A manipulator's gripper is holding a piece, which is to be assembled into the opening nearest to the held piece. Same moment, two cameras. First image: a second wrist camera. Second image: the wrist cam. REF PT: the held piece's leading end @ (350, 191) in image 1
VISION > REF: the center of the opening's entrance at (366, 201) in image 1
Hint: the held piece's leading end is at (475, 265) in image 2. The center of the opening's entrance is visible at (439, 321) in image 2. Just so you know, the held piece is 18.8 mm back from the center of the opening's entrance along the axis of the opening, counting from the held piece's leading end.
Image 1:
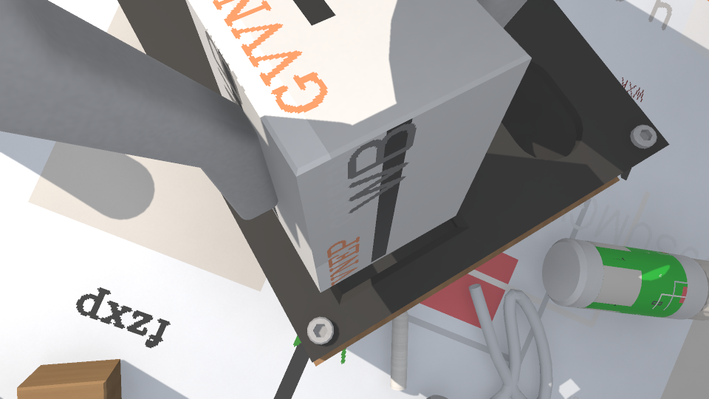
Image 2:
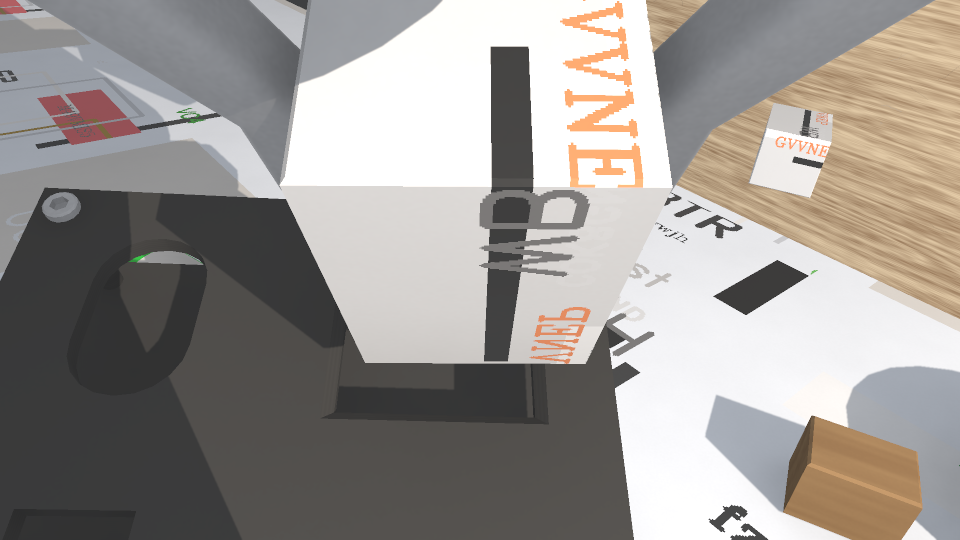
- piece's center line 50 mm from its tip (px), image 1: (350, 28)
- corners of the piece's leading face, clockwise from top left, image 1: (252, 169), (374, 109), (452, 215), (321, 290)
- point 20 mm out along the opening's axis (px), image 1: (370, 177)
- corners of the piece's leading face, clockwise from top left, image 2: (383, 181), (569, 182), (581, 361), (369, 360)
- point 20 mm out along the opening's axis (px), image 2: (442, 261)
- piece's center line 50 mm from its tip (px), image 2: (477, 47)
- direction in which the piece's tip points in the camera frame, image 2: [-0.01, 0.43, 0.90]
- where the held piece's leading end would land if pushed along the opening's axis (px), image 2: (468, 321)
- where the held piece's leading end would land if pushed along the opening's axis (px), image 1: (349, 212)

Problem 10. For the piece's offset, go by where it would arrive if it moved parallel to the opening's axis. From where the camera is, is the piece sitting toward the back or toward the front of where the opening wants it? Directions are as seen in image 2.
back

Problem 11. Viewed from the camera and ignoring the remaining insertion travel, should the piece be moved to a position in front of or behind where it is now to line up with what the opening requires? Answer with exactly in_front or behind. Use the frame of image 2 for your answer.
in_front

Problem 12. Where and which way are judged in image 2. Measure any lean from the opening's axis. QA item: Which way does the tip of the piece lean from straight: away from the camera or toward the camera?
The tip leans 9° away from the camera.

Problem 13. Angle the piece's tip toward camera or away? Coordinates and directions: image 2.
toward

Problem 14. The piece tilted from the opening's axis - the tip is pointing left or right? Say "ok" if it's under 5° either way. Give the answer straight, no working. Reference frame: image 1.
ok
